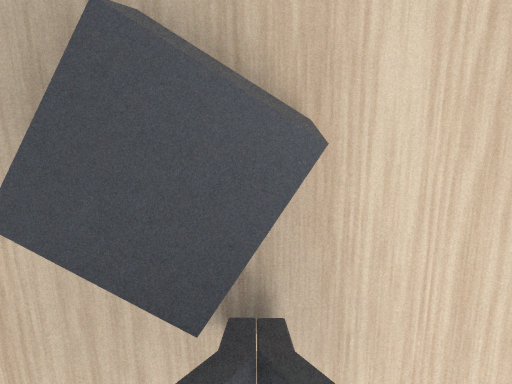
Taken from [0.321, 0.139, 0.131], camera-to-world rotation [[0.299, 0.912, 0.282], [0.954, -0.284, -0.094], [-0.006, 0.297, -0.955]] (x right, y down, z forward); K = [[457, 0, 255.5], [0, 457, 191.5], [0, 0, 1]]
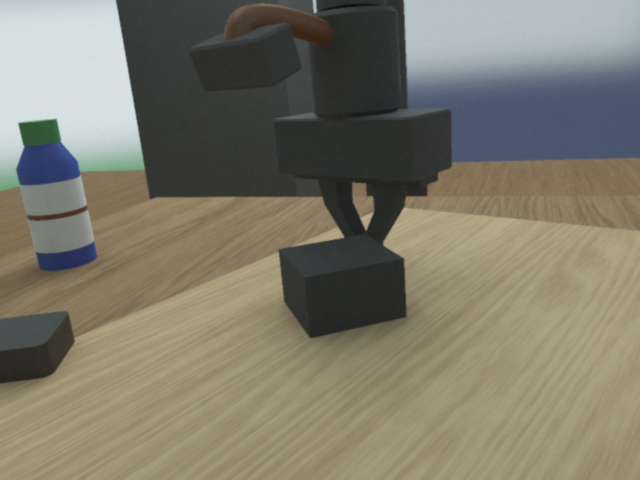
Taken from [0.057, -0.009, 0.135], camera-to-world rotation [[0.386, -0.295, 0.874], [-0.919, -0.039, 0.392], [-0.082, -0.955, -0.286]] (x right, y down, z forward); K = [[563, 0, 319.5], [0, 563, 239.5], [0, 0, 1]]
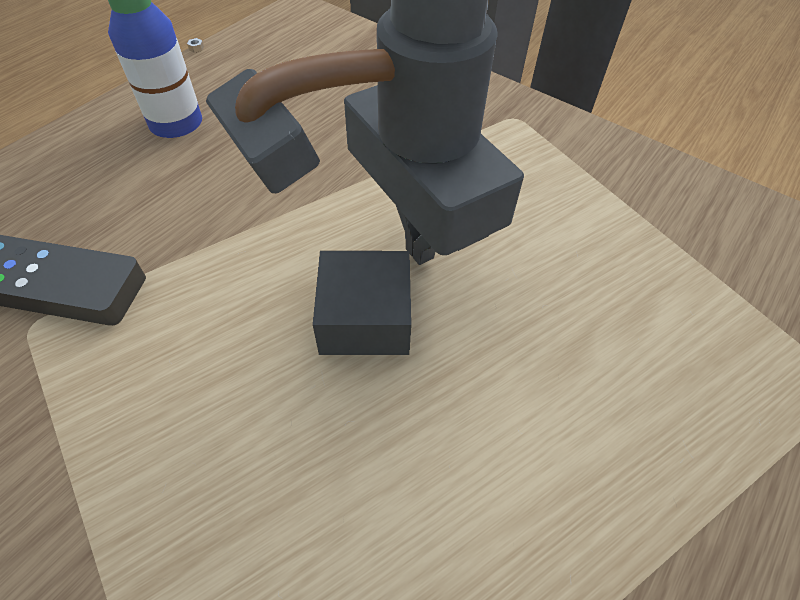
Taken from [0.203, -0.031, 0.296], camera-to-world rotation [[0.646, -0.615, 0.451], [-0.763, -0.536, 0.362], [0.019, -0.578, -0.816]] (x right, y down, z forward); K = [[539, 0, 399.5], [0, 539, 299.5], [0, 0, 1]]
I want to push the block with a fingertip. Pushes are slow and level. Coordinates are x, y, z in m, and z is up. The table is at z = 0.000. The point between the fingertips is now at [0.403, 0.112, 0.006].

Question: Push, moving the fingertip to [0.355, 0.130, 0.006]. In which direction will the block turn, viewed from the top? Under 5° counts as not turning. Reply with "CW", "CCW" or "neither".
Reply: CCW

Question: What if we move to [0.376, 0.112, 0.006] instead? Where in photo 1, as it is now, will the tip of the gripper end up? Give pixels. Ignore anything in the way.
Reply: [229, 260]
